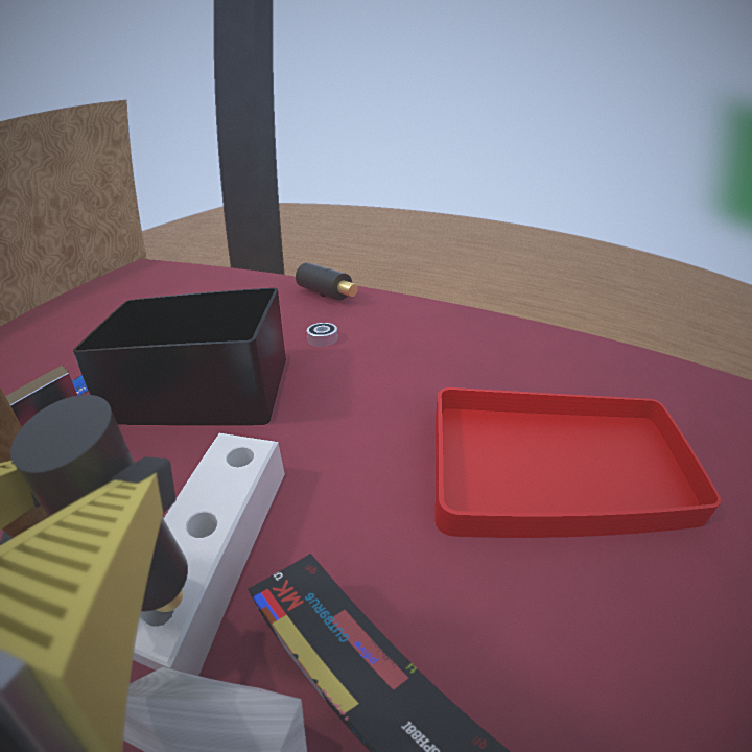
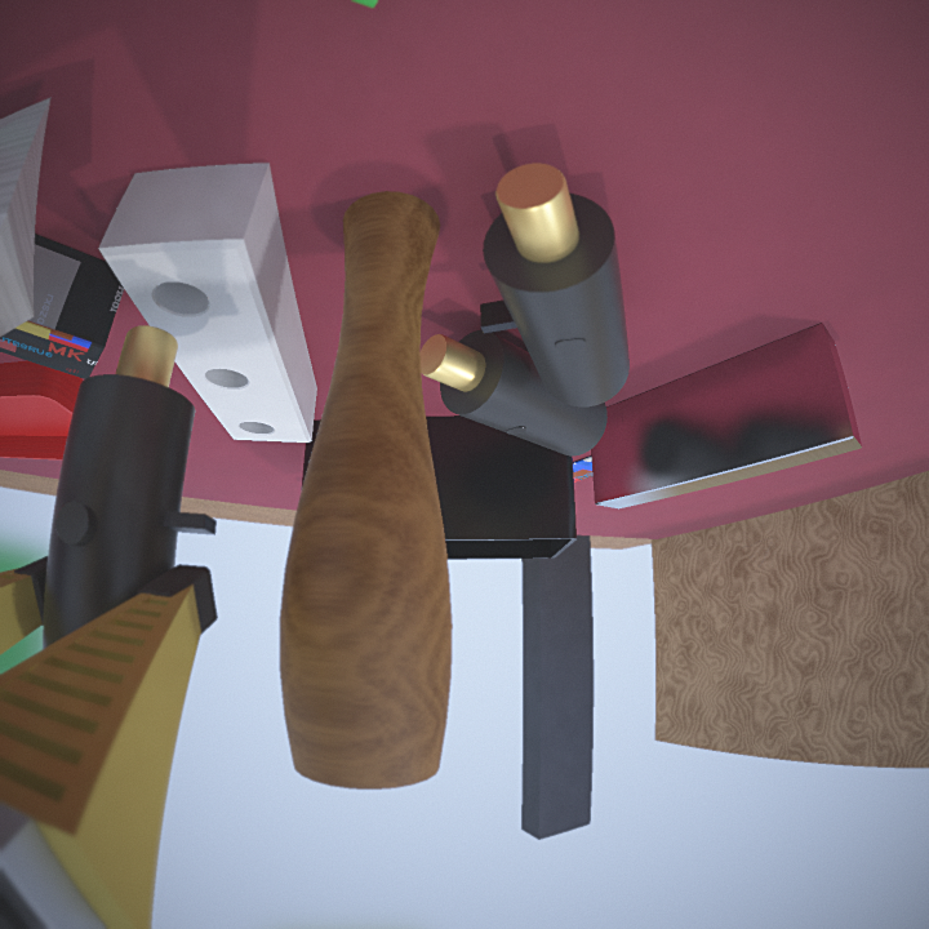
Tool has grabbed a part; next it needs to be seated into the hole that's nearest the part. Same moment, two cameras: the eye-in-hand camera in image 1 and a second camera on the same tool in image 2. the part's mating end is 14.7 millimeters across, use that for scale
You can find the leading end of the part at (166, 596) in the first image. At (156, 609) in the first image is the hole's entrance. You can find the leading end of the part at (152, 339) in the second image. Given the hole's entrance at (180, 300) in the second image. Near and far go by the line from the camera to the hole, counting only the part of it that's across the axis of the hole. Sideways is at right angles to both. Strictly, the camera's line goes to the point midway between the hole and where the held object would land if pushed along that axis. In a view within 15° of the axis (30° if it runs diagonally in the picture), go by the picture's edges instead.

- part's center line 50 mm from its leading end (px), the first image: (108, 516)
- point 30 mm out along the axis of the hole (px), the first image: (124, 571)
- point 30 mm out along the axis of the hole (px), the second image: (152, 408)
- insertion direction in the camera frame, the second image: [0.00, -0.96, 0.29]
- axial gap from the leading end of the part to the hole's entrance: 9.2 mm
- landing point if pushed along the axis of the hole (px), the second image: (161, 309)
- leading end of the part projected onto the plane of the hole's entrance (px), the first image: (175, 606)

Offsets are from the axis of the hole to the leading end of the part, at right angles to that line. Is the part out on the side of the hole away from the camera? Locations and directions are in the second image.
Yes

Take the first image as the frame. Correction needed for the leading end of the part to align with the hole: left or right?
left

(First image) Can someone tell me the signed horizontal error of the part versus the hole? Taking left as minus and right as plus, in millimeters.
+6.8 mm
